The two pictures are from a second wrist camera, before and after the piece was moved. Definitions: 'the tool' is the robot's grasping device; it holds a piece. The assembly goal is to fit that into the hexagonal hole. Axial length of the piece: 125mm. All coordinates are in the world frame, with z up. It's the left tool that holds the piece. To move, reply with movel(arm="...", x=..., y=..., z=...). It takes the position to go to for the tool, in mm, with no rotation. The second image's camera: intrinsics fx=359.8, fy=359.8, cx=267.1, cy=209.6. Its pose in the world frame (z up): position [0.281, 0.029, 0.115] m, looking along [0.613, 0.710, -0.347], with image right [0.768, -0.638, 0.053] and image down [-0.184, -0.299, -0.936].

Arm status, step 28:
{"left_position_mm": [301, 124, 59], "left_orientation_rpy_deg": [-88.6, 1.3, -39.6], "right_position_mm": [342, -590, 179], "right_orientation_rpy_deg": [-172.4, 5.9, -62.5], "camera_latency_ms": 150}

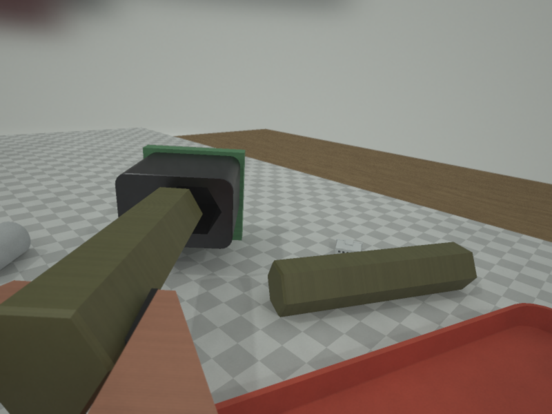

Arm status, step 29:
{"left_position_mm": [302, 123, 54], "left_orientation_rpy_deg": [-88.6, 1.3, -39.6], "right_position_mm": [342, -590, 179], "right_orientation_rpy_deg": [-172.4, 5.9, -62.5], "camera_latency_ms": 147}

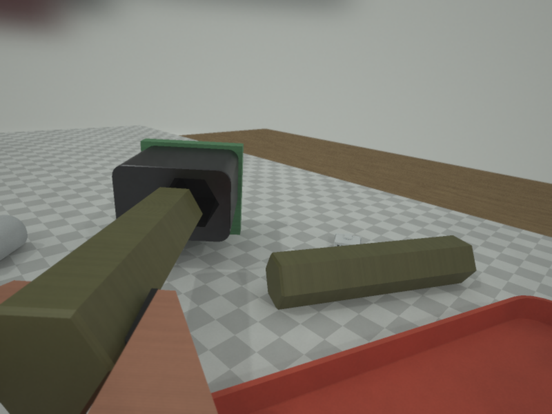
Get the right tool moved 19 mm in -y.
movel(arm="right", x=342, y=-609, z=179)
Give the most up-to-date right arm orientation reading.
[-172.4, 5.9, -62.5]
